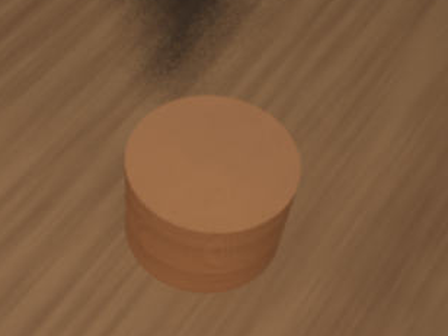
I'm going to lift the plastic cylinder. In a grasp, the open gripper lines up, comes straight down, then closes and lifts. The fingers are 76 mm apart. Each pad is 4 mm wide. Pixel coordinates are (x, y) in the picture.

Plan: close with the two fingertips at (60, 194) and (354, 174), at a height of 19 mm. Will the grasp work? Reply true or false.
true
